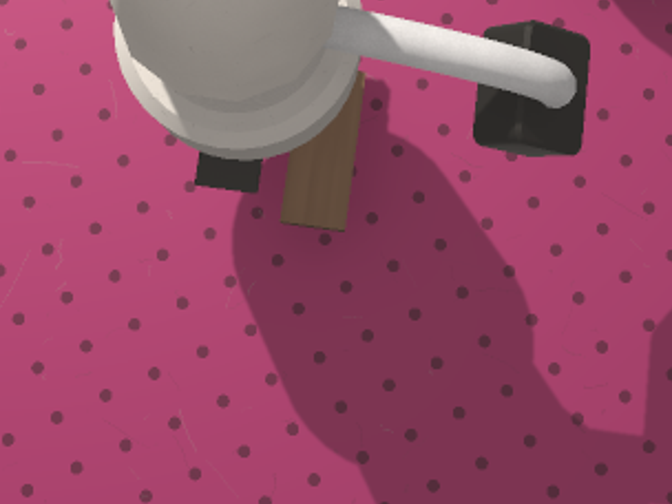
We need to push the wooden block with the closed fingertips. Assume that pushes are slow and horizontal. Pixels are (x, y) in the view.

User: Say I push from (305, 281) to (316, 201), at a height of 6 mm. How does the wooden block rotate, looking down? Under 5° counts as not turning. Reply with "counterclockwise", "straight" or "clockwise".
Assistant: straight
